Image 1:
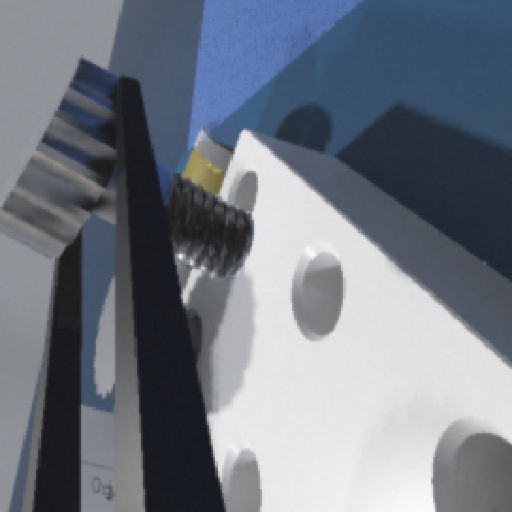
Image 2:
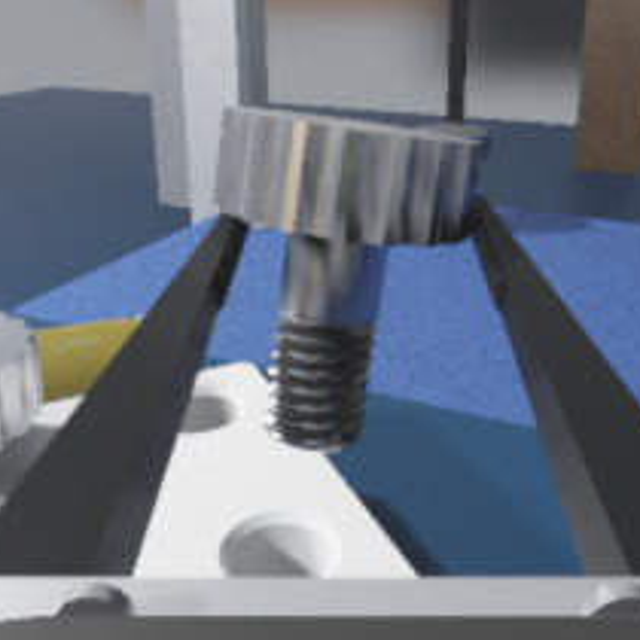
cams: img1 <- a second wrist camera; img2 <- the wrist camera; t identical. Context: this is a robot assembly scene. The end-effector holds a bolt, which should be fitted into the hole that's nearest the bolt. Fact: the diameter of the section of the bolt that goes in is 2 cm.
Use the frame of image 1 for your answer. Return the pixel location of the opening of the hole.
(316, 289)
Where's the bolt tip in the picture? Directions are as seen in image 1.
(234, 247)
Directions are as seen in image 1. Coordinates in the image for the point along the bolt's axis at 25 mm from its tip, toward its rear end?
(153, 201)
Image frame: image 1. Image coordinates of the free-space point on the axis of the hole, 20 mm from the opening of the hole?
(249, 270)
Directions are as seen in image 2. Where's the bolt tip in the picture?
(311, 431)
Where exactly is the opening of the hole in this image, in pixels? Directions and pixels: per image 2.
(280, 549)
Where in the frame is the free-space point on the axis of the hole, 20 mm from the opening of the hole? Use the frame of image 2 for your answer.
(277, 465)
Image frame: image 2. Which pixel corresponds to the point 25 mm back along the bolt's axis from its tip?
(328, 308)
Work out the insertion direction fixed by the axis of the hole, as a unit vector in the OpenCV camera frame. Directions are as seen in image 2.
[0.00, 0.95, 0.30]
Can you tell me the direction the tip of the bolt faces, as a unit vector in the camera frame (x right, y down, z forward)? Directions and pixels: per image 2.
[-0.14, 0.98, 0.15]
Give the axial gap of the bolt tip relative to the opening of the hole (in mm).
27.9
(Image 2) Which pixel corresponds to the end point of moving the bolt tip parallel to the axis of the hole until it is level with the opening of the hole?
(314, 549)
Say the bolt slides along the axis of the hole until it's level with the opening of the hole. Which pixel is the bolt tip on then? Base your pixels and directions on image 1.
(329, 275)
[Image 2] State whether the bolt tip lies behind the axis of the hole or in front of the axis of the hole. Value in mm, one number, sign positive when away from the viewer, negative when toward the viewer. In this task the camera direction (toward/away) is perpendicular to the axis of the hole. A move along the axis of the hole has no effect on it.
-0.7
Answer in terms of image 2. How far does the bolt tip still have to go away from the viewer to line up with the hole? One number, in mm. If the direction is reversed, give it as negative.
0.7
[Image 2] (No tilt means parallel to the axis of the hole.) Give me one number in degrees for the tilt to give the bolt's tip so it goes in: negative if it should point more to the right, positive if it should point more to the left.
-8.7°
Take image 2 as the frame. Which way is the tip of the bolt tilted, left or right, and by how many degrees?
Left, 8.7 degrees
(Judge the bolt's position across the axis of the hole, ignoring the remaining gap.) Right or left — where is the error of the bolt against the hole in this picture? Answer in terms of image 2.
Right
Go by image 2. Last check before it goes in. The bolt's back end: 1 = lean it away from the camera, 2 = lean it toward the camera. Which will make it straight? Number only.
2
